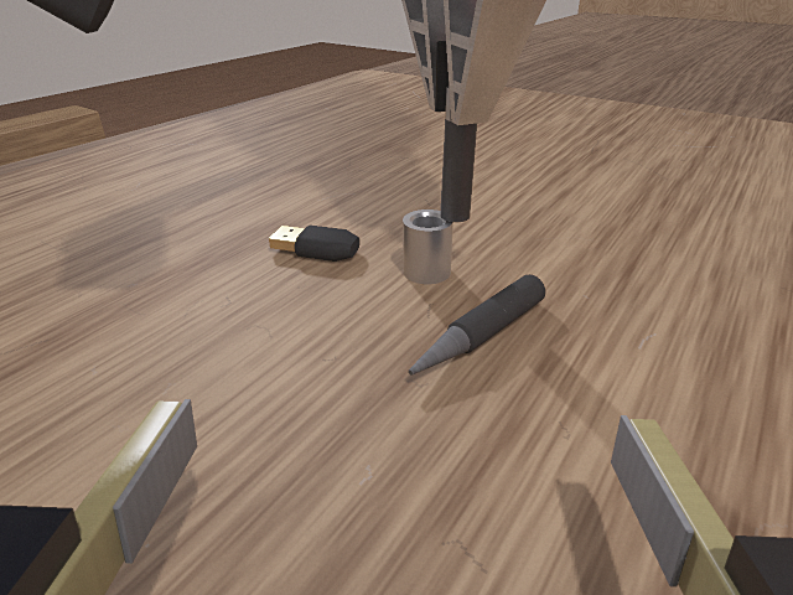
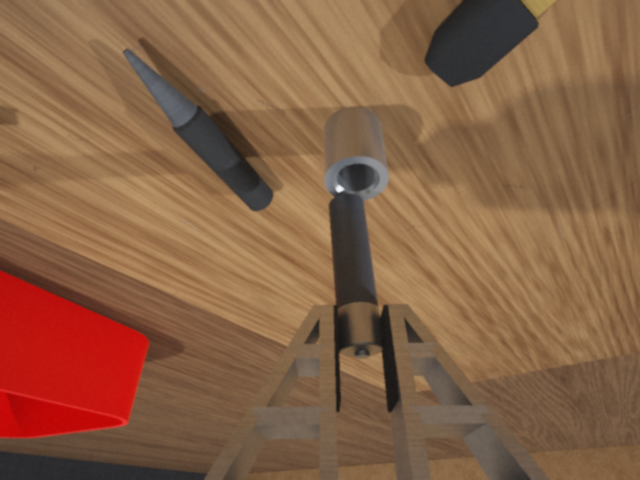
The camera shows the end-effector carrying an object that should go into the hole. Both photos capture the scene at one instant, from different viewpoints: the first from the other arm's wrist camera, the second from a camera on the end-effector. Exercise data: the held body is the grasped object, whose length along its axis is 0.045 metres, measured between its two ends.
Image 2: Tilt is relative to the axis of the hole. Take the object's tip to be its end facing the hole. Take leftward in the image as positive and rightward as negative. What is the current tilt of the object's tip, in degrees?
2°

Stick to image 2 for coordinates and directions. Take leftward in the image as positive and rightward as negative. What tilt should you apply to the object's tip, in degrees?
-2°

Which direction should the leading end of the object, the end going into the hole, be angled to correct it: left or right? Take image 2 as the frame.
right

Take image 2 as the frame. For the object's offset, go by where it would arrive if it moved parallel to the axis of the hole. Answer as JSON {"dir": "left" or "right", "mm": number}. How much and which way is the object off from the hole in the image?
{"dir": "left", "mm": 3.4}

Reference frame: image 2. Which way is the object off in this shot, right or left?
It's off to the left.

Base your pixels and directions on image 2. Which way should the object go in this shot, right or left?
It should go right.

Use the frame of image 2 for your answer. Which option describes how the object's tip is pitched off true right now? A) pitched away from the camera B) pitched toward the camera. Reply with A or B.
B

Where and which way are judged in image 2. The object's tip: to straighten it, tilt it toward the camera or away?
Away, by 2°.

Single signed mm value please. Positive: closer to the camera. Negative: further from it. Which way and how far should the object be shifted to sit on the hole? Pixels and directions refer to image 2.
9.0

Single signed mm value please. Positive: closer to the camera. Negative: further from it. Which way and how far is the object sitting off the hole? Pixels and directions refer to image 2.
-9.0

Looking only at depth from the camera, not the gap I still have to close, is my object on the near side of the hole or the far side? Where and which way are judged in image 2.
It's on the far side.
